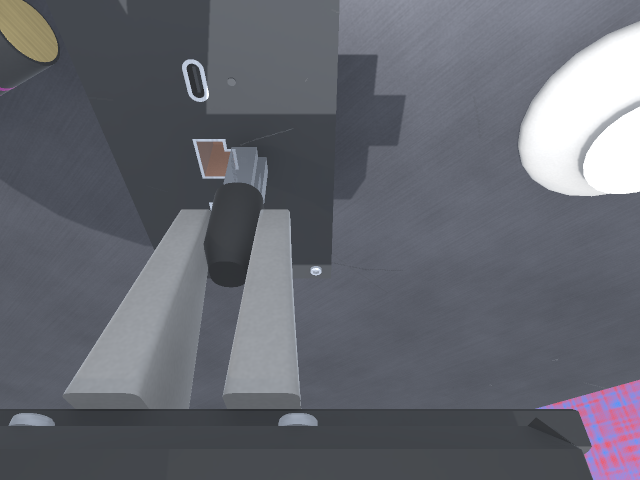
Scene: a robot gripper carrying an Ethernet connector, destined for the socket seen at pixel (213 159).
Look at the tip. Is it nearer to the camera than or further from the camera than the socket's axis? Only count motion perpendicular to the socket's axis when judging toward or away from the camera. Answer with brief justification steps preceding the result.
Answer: Tip at (246, 163), socket at (213, 159)
Gap along the axis ≈ 2.7 mm
Pushed straight in, it lands at (248, 157)
Its miss has a component of 10.1 px nearer to the camera
Scale that way ≈ 2.82 px/mm
Offset = 10.1 / 2.82 = 3.6 mm
=> nearer
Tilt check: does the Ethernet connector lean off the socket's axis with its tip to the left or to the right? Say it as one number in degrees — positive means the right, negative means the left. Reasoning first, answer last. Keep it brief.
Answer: Tip at (246, 163)
30 mm back along its center line: (232, 248)
If it were straight, that would be at (232, 248)
The difference has a component of 0.1 px to the right
At about 4.49 px/mm, that's 0.1 / 4.49 = 0.0 mm
Its back end leans asin(0.0 / 30) = 0° that way
=> 0
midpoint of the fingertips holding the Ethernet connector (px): (236, 216)
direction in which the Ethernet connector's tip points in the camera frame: [0.00, -0.75, 0.66]
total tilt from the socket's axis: 0°
